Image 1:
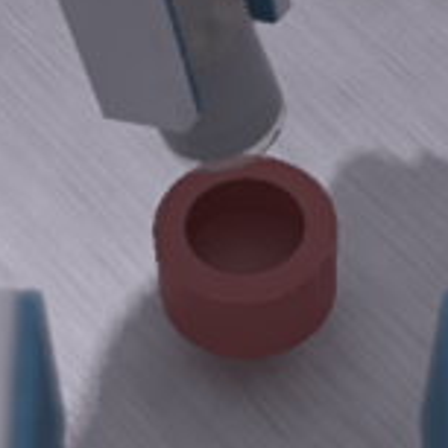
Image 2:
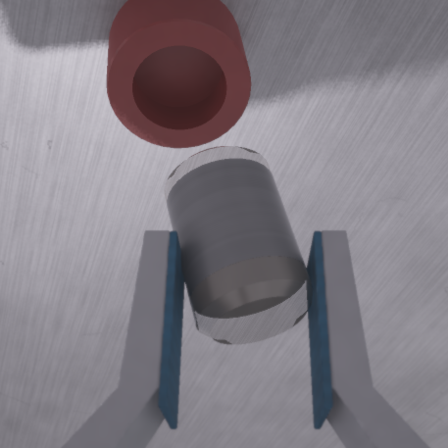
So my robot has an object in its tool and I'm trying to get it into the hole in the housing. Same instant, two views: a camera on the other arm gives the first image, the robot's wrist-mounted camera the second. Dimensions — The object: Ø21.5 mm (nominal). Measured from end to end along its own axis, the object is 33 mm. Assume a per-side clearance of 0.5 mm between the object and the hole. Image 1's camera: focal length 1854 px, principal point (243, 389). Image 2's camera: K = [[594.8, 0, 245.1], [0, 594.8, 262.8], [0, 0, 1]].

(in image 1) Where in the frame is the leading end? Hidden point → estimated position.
(228, 127)
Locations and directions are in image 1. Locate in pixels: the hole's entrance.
(244, 225)
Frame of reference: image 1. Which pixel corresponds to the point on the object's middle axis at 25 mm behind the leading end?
(182, 31)
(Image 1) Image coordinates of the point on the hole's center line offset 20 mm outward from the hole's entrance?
(240, 158)
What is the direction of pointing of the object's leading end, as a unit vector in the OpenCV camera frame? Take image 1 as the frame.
[0.28, 0.49, 0.82]
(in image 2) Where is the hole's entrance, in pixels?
(180, 90)
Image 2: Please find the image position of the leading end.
(215, 176)
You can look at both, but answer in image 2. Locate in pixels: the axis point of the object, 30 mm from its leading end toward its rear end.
(254, 307)
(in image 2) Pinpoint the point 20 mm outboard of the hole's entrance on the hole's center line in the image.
(185, 139)
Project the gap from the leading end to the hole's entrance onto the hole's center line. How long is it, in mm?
34.9 mm
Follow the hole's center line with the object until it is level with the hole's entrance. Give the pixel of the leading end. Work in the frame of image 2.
(201, 84)
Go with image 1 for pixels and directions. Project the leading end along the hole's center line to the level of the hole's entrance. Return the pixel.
(236, 248)
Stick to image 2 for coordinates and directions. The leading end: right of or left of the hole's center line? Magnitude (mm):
right, 5.4 mm
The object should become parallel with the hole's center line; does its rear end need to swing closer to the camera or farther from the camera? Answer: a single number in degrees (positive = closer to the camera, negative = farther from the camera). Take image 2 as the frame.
13
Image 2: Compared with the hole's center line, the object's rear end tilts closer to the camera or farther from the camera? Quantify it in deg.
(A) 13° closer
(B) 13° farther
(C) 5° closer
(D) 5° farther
B
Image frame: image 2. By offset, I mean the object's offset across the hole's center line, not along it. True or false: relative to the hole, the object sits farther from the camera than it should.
False
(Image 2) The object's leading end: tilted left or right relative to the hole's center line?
left
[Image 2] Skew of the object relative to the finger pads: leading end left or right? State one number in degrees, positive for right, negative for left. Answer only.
-15
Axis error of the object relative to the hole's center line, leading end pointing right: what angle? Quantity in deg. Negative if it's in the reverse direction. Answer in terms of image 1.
14
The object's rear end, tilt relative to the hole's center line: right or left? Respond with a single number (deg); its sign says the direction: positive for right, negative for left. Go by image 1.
-14
